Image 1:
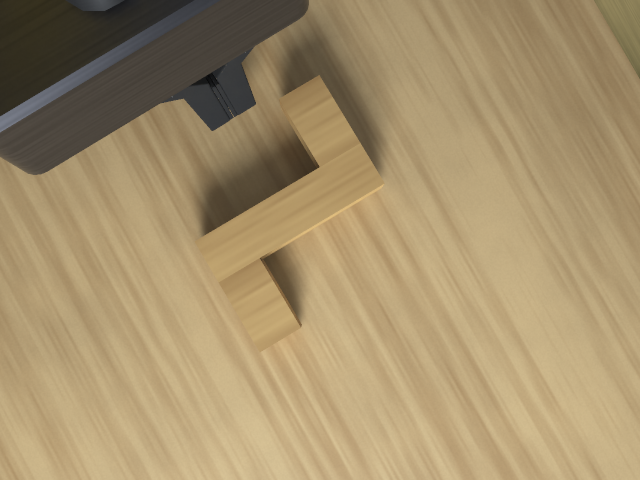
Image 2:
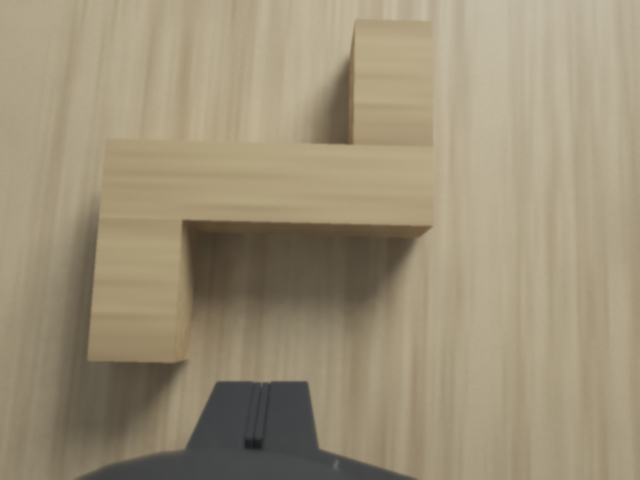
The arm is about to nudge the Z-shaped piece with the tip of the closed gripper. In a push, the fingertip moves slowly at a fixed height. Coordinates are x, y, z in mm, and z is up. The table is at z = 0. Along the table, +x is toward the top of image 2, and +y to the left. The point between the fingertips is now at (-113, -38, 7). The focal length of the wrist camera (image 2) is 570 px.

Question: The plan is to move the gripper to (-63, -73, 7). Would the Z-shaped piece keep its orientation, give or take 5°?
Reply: No

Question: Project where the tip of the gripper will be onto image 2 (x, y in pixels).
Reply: (412, 192)

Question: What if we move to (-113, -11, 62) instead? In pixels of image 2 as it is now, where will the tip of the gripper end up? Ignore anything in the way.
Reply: (10, 478)

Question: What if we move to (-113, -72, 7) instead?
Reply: (412, 412)

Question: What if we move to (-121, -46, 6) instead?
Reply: (296, 445)

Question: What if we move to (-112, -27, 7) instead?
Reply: (213, 407)
